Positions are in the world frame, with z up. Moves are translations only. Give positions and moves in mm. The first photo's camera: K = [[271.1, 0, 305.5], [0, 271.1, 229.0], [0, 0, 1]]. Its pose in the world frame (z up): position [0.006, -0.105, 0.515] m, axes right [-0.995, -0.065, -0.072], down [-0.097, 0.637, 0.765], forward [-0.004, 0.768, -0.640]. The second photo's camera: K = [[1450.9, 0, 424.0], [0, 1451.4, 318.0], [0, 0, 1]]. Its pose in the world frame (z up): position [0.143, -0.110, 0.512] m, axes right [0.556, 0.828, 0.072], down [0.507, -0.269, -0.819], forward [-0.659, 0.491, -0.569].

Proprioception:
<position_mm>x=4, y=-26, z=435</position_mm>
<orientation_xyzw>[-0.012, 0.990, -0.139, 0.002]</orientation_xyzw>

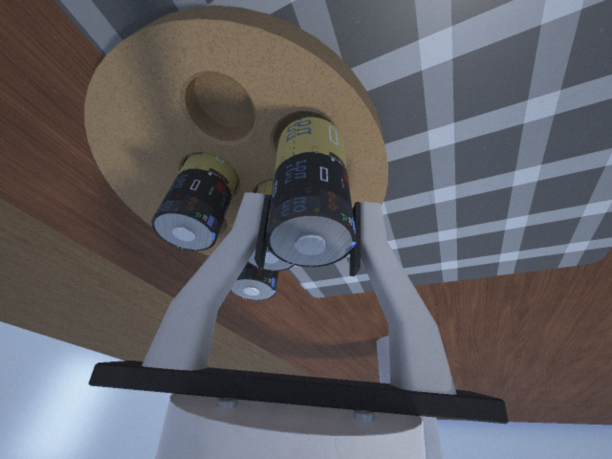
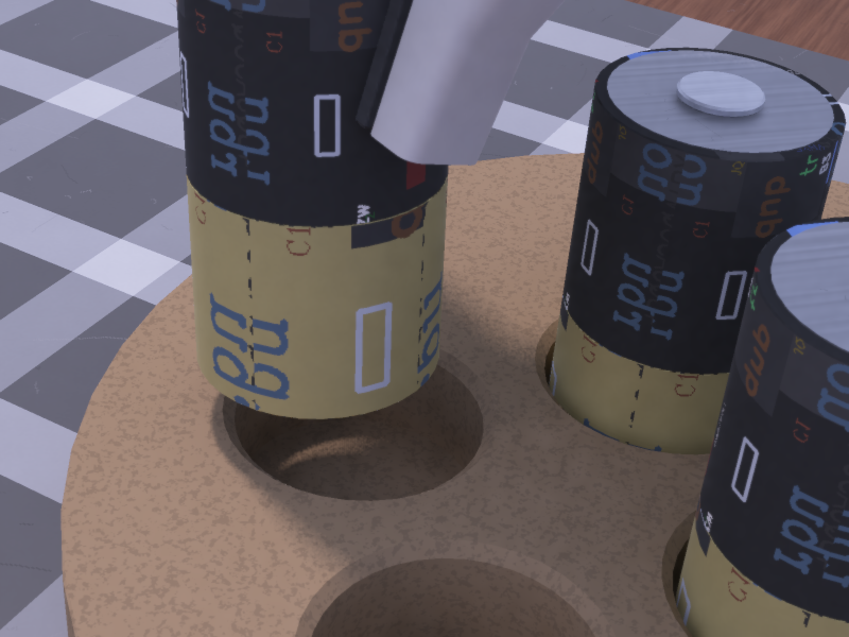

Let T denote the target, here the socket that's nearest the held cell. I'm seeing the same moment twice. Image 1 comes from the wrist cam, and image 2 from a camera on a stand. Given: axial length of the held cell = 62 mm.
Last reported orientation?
[-0.012, 0.990, -0.139, 0.002]
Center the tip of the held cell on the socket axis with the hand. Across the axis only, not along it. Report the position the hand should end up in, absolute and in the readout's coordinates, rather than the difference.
x=7, y=-21, z=435
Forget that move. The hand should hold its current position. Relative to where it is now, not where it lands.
x=0, y=0, z=0
